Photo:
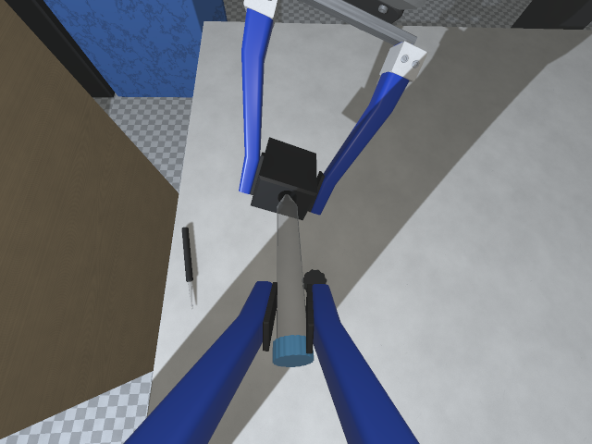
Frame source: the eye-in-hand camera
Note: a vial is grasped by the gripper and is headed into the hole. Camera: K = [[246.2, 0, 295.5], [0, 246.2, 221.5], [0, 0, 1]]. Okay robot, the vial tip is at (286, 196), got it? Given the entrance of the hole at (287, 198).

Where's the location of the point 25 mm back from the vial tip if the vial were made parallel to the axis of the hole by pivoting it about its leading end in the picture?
(283, 220)

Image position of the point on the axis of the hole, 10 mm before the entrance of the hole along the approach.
(286, 207)

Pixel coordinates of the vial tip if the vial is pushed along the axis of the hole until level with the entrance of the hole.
(286, 193)

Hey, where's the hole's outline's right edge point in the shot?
(297, 199)

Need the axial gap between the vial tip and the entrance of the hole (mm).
2.6

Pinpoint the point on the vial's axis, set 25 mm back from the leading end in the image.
(287, 220)

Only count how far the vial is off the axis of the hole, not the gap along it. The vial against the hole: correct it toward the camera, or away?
away

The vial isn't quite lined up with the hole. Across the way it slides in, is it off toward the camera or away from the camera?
toward

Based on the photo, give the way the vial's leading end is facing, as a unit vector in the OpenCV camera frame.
[-0.05, -0.71, 0.70]

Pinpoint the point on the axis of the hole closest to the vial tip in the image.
(287, 200)

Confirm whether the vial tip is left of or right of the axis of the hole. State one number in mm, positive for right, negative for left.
-0.8

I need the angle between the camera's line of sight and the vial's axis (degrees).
40

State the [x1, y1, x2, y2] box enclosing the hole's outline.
[277, 190, 297, 205]
